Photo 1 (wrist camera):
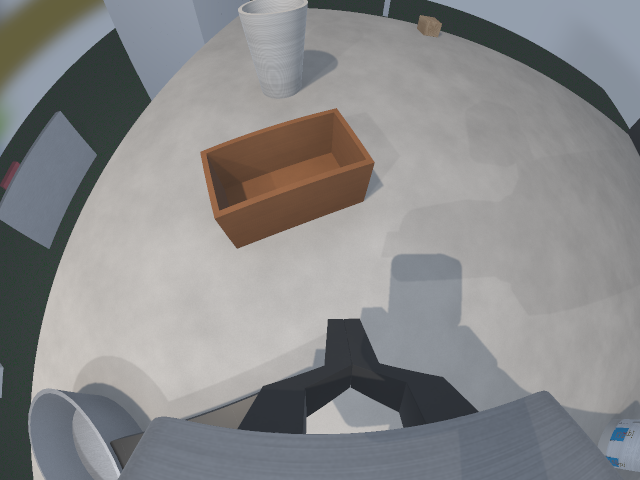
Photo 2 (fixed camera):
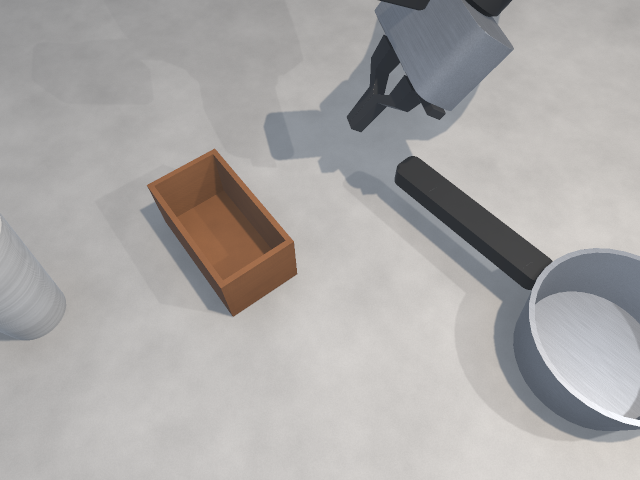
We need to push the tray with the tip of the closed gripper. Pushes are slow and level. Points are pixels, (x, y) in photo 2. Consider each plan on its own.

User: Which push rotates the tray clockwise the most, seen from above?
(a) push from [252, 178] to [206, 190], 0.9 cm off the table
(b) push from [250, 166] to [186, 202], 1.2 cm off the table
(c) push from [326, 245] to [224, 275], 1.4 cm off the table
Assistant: (c)

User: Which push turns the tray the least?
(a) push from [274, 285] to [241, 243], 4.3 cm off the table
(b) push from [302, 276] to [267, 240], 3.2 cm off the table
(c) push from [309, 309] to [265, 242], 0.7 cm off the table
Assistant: (a)
